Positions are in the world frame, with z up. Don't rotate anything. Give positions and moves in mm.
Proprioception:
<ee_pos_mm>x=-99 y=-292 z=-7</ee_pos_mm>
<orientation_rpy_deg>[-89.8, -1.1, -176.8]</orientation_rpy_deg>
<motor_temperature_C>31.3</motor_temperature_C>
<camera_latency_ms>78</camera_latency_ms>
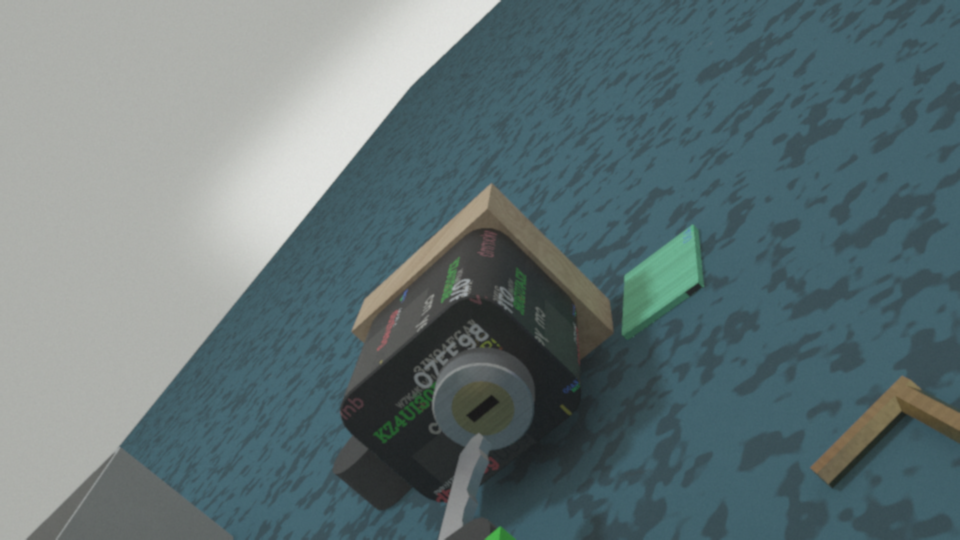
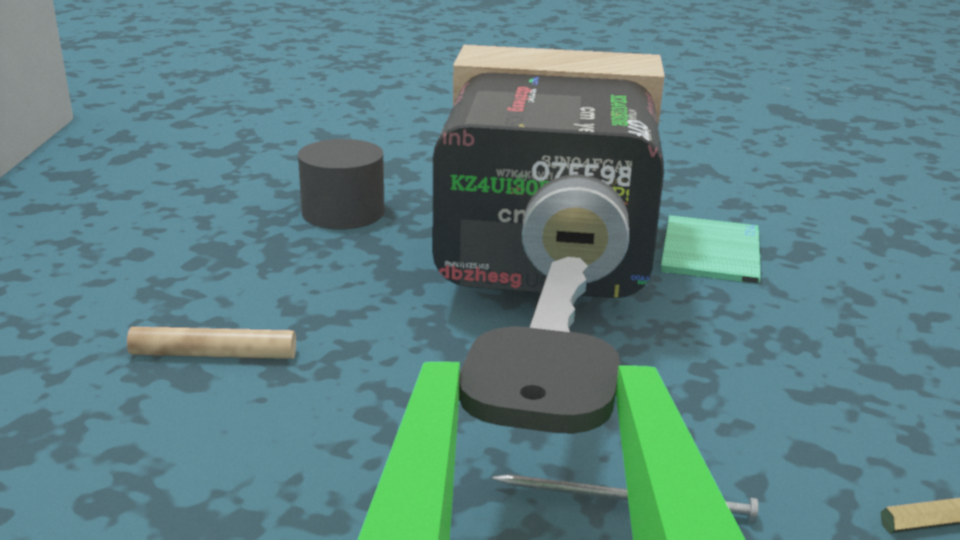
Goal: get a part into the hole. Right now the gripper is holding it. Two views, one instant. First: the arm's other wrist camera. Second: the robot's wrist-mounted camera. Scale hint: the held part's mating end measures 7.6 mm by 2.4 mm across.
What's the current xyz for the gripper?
x=-99 y=-292 z=-7
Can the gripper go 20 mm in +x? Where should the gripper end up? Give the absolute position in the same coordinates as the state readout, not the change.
x=-79 y=-292 z=-7
